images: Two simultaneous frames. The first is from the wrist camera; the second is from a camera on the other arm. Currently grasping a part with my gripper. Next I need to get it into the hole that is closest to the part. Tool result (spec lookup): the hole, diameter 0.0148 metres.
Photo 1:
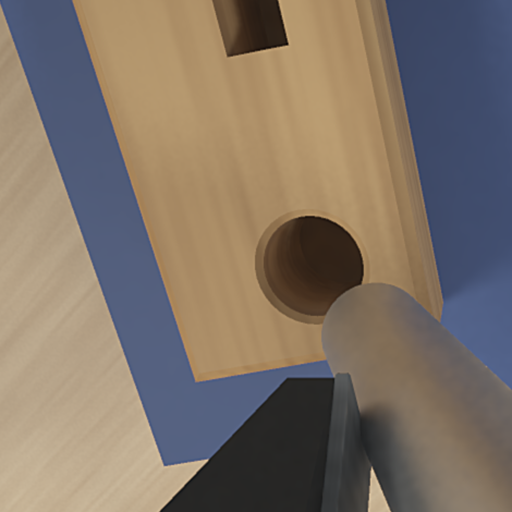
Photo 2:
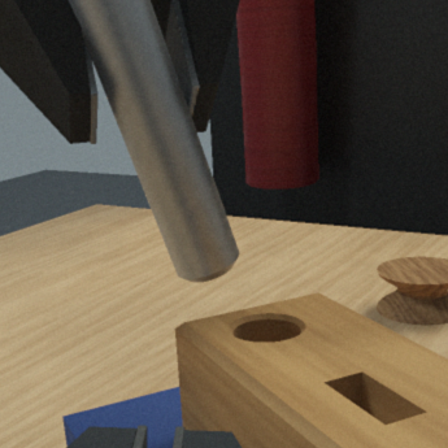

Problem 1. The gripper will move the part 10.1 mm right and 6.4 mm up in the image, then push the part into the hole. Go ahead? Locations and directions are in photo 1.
No. That move goes the wrong way. Swing the part's rear end 17° left, pivoting on its leading end. Shift the part 10.1 mm left and 6.4 mm up in the image. Then push it straight in.
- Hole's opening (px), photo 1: (312, 268)
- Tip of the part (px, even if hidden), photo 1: (373, 332)
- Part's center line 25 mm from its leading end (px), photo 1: (413, 390)
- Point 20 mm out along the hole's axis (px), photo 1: (280, 297)
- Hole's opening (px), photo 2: (266, 327)
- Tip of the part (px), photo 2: (211, 271)
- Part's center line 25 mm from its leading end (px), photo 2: (170, 162)
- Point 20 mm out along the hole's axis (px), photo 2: (263, 237)
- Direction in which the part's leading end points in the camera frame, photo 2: [0.32, 0.86, 0.40]
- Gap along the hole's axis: 12.2 mm
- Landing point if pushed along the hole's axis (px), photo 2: (214, 323)
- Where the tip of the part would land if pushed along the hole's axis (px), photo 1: (382, 311)

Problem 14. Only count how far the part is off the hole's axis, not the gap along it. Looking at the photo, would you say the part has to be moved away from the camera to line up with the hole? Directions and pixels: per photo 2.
No
